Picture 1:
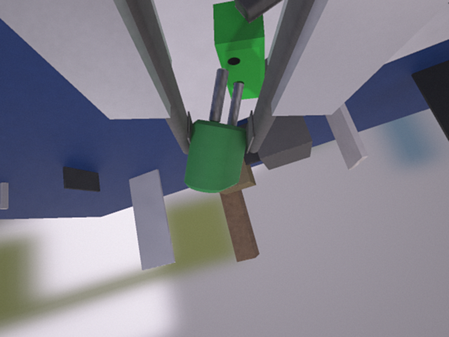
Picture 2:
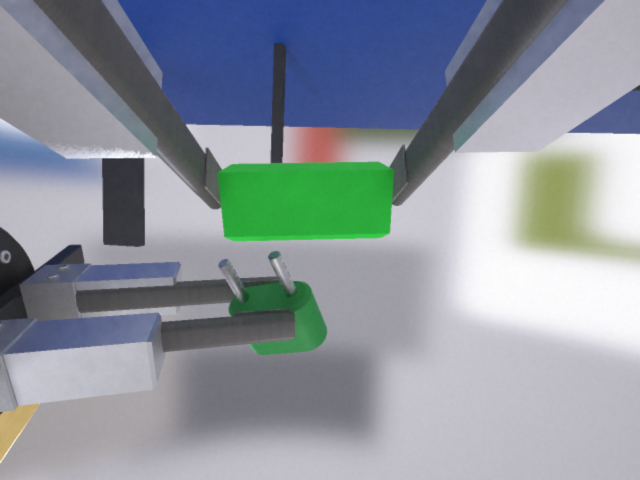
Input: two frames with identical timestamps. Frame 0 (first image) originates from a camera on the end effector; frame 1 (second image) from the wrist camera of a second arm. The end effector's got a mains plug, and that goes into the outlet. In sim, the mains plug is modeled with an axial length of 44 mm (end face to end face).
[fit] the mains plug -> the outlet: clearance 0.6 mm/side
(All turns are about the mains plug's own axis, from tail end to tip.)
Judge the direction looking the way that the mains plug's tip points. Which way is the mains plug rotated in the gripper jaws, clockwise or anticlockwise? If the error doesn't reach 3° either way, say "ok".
anticlockwise
